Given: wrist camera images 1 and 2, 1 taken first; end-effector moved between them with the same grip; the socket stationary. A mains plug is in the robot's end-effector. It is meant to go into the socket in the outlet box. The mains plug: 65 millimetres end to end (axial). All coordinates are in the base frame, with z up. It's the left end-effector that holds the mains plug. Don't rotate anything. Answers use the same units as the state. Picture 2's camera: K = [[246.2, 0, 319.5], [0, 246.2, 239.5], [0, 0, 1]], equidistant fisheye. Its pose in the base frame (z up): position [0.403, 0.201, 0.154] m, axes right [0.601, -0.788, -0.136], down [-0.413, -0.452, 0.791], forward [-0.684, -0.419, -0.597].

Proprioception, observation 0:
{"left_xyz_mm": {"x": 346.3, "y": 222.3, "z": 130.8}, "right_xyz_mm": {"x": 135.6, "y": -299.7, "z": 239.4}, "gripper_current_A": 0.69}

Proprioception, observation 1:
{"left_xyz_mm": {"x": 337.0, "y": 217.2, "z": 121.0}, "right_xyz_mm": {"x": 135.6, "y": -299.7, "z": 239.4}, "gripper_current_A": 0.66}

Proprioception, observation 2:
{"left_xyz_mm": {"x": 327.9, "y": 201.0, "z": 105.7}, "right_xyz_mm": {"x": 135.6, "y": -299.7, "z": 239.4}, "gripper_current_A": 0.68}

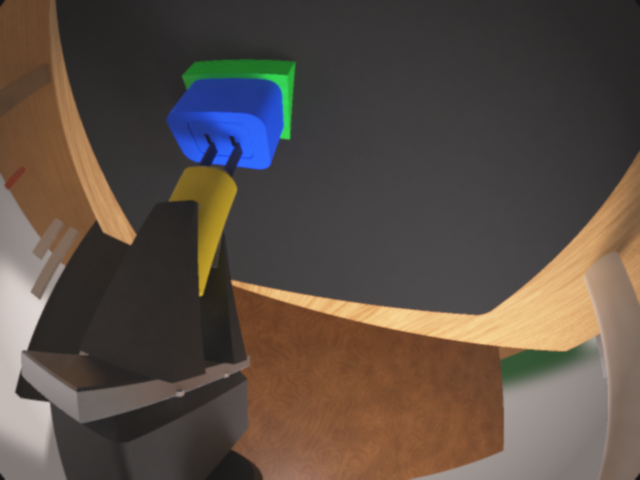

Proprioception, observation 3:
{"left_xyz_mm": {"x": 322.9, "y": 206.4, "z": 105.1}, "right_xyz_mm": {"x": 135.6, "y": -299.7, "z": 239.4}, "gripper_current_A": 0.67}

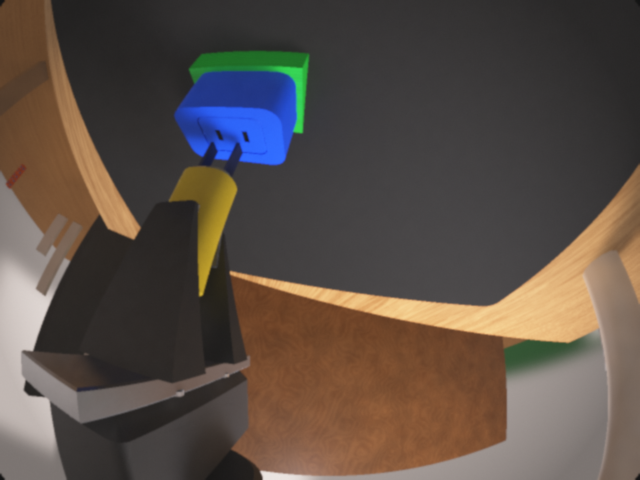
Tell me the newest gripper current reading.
0.67 A
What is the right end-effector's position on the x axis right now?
135.6
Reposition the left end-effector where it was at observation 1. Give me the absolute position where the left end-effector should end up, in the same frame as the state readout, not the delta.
{"x": 337.0, "y": 217.2, "z": 121.0}
